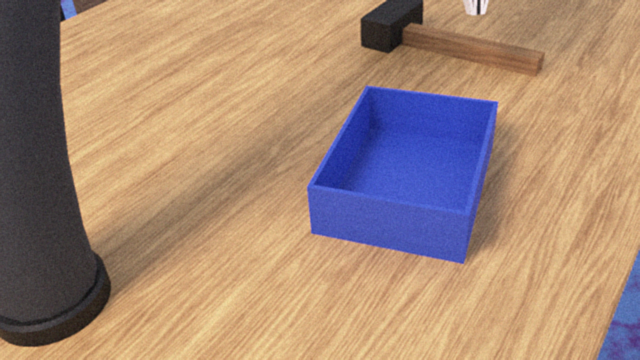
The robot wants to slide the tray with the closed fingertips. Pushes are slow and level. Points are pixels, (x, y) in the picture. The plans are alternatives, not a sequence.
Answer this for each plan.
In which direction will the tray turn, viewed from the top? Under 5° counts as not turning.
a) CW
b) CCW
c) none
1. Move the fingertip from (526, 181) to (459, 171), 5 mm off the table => b
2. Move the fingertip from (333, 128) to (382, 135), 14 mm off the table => a
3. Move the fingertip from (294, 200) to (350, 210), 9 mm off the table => b
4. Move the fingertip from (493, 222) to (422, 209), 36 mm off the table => a
